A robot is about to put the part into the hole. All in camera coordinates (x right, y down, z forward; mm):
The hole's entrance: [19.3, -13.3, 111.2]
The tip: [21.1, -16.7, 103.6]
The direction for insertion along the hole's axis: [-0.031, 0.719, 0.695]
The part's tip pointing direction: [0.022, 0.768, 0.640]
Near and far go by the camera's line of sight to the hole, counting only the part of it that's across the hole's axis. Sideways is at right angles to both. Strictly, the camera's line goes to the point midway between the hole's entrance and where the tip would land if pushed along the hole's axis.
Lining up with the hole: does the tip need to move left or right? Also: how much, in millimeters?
Left, 2.3 mm
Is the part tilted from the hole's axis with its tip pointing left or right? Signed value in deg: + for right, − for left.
4
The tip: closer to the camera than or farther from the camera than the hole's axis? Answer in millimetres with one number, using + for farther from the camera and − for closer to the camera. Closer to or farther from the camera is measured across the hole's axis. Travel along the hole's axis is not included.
-2.6
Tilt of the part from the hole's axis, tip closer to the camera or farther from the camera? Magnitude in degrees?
Closer, 3°
